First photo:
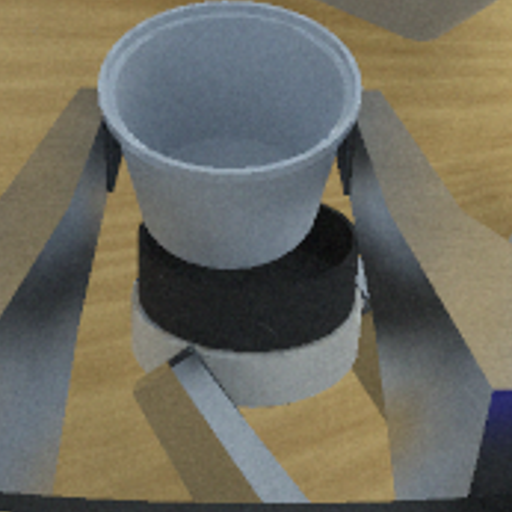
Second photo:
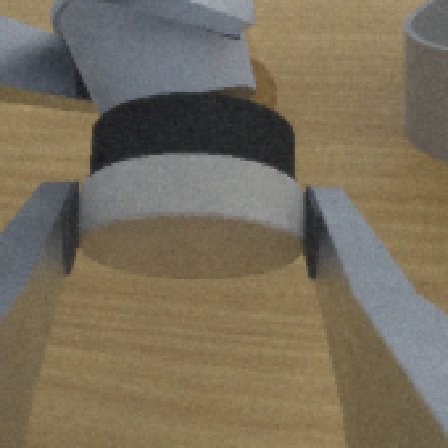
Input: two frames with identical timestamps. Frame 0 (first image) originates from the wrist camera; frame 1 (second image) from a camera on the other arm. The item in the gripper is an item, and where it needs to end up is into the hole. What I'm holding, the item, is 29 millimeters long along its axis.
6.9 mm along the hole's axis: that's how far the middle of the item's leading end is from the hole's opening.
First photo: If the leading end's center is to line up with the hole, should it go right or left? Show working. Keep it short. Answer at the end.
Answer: Leading end at (228, 199), hole at (249, 233)
Gap along the axis ≈ 6.9 mm
Pushed straight in, it lands at (227, 232)
Its miss has a component of 21.3 px left
Scale that way ≈ 5.41 px/mm
Offset = 21.3 / 5.41 = 3.9 mm
So: right

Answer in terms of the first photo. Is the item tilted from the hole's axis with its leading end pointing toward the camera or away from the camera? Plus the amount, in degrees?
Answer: away, 23°

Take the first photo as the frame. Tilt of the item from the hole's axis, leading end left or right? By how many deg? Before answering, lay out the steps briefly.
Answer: Leading end at (228, 199)
20 mm back along its center line: (229, 118)
If it were straight, that would be at (231, 94)
The difference has a component of 0.5 px left
At about 5.85 px/mm, that's 0.5 / 5.85 = 0.1 mm
Its back end leans asin(0.1 / 20) = 0° that way
So: 0°

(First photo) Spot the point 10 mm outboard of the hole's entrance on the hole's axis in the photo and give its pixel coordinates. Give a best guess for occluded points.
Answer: (250, 184)

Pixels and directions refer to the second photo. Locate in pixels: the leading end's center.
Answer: (183, 115)

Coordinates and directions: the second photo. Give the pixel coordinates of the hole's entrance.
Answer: (193, 138)

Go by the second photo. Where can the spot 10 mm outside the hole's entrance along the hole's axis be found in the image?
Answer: (194, 95)

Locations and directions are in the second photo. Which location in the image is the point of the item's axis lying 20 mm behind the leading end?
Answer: (155, 29)

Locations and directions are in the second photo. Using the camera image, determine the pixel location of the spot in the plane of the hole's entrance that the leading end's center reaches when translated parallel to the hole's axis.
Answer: (182, 145)

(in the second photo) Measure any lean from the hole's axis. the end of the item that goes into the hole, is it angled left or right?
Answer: right

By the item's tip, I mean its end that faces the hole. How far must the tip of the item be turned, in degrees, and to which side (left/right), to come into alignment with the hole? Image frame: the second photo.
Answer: 19 degrees, left

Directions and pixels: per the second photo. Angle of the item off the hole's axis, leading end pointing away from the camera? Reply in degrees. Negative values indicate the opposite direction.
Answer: 14

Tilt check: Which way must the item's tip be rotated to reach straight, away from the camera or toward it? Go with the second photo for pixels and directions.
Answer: The tip must be rotated 14° toward the camera.
